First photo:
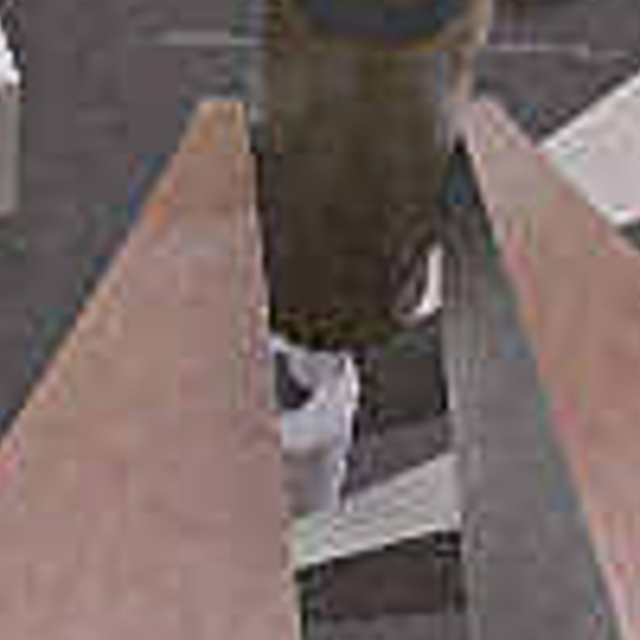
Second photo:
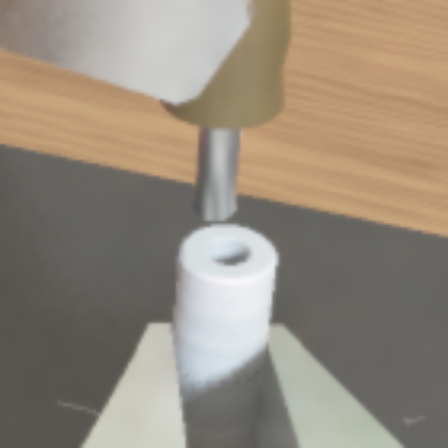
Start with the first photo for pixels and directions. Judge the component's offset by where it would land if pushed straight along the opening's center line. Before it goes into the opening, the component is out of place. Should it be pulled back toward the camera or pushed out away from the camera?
Pushed out
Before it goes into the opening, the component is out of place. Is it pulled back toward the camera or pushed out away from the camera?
Pulled back
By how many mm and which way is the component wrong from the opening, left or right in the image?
2 mm right
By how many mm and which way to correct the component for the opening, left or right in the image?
2 mm left
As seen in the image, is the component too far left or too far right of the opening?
Too far right
